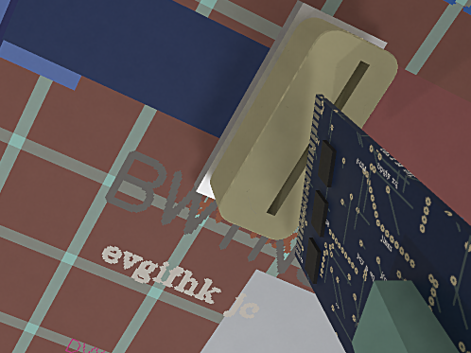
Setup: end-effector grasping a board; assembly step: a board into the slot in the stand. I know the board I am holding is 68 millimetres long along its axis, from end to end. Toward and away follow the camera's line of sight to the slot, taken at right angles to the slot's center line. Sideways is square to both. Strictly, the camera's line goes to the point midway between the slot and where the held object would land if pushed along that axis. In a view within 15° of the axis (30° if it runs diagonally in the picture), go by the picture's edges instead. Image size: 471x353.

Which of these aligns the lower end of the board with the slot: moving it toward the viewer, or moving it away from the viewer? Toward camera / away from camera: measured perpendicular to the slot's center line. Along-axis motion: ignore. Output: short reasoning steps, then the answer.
Leading end at [307, 178], slot at [315, 142]
Gap along the axis ≈ 4.6 mm
Pushed straight in, it lands at [301, 170]
Its miss has a component of 15.0 px away from the viewer
Scale that way ≈ 3.15 px/mm
Offset = 15.0 / 3.15 = 4.8 mm
Answer: toward
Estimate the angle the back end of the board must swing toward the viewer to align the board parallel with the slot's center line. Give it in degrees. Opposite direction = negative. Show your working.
If it were straight, the board would be seen about 35° from end-on
It's seen about 35° from end-on
Its back end leans 35 - 35 = 0°
Answer: 0
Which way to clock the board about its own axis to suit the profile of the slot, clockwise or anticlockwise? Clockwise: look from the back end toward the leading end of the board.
clockwise
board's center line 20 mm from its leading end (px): [337, 220]
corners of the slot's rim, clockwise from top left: [360, 60], [369, 64], [274, 216], [266, 212]
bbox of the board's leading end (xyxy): [294, 95, 321, 252]
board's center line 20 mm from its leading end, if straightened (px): [337, 220]
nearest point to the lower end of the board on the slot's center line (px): [322, 149]
